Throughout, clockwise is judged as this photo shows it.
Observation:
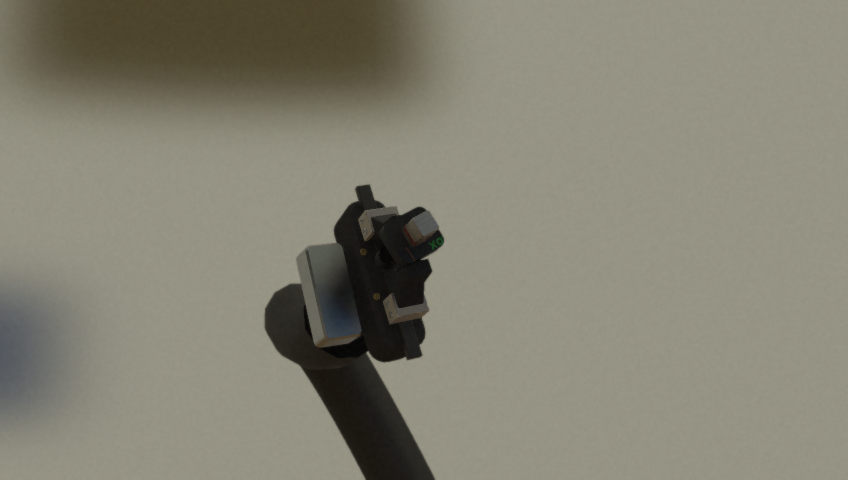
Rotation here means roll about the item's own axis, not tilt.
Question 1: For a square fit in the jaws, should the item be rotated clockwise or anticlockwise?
Clockwise
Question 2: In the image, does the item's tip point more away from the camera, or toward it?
Toward
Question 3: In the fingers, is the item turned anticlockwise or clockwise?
Anticlockwise
